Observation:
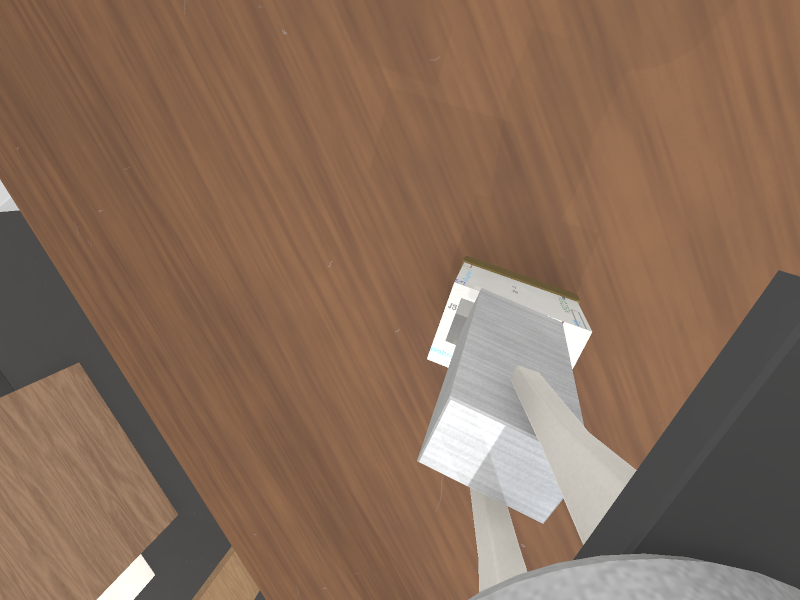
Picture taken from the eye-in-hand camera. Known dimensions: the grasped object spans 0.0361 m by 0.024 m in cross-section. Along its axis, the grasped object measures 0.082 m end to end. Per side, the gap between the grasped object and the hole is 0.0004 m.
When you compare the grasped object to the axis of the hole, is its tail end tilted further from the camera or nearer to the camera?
further
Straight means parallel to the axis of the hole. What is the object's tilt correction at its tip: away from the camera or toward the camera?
The tip needs 3° away from the camera.
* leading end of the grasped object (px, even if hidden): x=509, y=327
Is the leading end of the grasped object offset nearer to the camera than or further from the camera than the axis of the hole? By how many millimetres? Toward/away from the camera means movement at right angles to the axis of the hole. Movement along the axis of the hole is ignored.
nearer, 11 mm
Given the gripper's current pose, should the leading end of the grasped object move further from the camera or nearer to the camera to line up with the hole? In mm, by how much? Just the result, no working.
further, 11 mm
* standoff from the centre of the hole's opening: 18 mm
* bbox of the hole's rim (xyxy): [445, 297, 535, 367]
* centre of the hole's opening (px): x=488, y=333
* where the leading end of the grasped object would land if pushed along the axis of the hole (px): x=509, y=313
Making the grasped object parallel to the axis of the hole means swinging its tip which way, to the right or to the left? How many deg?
left, 1°
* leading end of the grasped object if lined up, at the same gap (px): x=486, y=348
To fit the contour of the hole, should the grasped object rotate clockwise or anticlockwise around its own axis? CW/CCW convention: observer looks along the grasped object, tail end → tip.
anticlockwise
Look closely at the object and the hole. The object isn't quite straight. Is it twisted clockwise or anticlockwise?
clockwise
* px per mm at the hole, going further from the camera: 1.9
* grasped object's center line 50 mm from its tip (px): x=503, y=392
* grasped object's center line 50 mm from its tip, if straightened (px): x=508, y=384
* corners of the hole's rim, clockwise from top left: x=461, y=297, x=535, y=324, x=515, y=367, x=445, y=340
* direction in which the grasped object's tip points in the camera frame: [0.28, -0.36, 0.89]
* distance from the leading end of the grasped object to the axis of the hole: 14 mm
